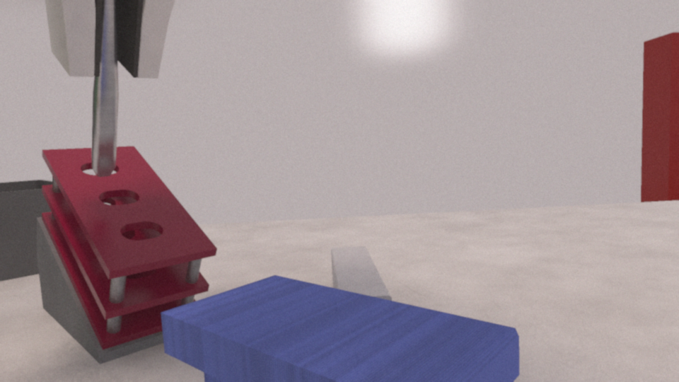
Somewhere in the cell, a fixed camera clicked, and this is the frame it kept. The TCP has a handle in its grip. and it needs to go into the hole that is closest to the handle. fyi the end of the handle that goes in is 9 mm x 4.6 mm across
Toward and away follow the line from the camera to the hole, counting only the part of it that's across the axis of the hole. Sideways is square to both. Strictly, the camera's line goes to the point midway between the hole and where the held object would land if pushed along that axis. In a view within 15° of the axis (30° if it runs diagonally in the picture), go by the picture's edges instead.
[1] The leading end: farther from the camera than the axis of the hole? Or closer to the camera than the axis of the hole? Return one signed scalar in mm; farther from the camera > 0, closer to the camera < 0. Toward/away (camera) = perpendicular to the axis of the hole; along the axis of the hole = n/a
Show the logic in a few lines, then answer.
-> Leading end at (103, 174), hole at (119, 197)
Gap along the axis ≈ 11.7 mm
Pushed straight in, it lands at (101, 199)
Its miss has a component of 3.1 px closer to the camera
Scale that way ≈ 1.26 px/mm
Offset = 3.1 / 1.26 = 2.5 mm
=> -2.5
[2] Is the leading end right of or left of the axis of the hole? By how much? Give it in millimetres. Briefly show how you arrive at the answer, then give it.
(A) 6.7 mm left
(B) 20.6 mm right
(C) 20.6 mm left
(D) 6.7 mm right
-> Leading end at (103, 174), hole at (119, 197)
Gap along the axis ≈ 11.7 mm
Pushed straight in, it lands at (101, 199)
Its miss has a component of 17.7 px left
Scale that way ≈ 2.63 px/mm
Offset = 17.7 / 2.63 = 6.7 mm
=> A
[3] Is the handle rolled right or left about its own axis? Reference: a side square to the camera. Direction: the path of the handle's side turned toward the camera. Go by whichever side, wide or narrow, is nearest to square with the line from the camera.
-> Right
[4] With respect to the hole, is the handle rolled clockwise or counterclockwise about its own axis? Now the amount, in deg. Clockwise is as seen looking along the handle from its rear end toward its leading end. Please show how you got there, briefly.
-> Across its leading end, its midline runs from (96, 175) to (110, 174)
Matched to the hole, that would run from (96, 175) to (110, 174)
So it's rolled about 0°
=> 0 degrees
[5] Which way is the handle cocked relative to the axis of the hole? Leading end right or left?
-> Right
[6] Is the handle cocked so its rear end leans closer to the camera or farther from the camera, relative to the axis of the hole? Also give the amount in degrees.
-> 0 degrees
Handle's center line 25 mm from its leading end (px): (105, 118)
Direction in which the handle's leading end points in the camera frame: [-0.26, 0.85, 0.45]
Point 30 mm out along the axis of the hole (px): (125, 133)
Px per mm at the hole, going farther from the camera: 1.2
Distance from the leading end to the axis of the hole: 7.2 mm
